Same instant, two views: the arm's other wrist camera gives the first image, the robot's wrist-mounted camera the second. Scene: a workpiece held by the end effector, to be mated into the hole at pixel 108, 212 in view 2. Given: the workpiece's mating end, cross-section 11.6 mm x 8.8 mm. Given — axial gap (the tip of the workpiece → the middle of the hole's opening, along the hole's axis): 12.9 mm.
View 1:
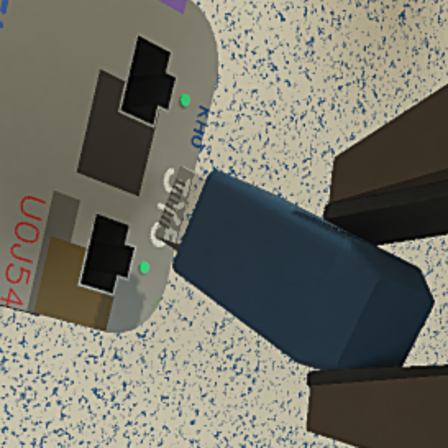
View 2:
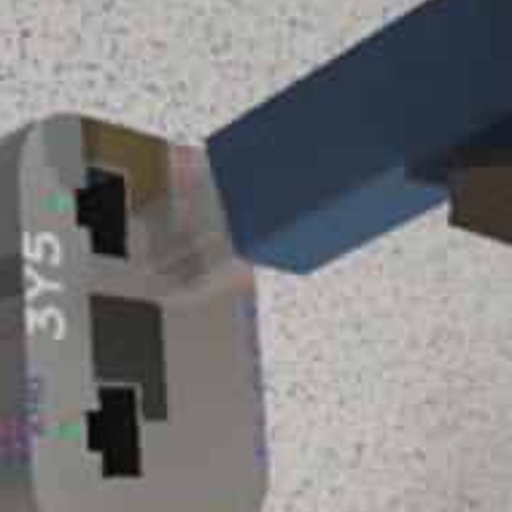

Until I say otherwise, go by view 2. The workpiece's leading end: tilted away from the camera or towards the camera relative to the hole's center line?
Towards

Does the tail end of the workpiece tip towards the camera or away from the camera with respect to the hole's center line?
Away

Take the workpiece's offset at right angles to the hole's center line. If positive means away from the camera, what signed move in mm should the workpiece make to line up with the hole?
+7.6 mm

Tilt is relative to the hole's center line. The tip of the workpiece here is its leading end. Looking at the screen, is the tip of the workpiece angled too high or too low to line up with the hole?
Too low

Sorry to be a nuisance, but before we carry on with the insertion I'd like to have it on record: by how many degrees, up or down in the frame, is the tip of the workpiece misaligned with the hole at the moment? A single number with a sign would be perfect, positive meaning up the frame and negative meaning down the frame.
-12°
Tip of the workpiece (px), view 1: [182, 206]
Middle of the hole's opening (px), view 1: [104, 254]
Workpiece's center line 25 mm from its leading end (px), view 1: [256, 252]
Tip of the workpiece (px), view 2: [157, 264]
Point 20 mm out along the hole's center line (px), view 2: [219, 176]
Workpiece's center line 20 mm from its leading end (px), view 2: [286, 190]
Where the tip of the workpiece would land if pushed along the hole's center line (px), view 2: [86, 283]
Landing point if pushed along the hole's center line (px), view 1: [138, 203]
